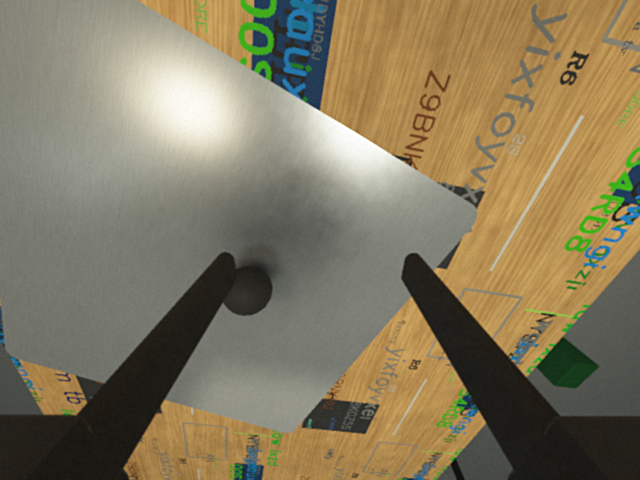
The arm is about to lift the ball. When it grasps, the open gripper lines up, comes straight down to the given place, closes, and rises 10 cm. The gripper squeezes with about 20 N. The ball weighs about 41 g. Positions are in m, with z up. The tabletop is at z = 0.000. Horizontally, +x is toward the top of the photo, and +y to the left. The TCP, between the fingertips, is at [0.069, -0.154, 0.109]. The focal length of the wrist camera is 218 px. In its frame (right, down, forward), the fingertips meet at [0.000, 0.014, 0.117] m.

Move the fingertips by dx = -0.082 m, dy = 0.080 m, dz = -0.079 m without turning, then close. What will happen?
It's held firmly, and lifts cleanly.

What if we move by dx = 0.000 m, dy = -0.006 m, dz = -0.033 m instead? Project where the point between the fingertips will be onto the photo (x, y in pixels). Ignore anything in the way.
[327, 240]

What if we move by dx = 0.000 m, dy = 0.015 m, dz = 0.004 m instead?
[290, 271]

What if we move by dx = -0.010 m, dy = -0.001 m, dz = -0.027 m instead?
[321, 258]

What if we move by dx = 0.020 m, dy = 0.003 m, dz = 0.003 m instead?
[313, 234]
